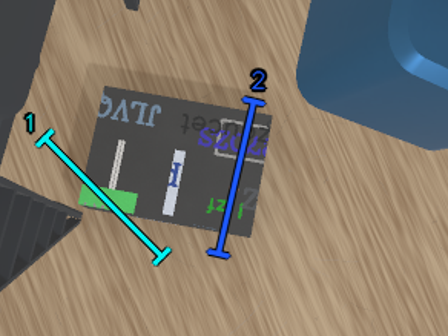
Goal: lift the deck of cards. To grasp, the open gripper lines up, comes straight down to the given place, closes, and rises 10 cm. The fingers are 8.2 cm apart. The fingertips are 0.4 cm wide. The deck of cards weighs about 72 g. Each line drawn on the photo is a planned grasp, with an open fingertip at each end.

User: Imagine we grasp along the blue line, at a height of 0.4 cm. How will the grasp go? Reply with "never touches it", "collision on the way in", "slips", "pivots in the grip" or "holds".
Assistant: holds
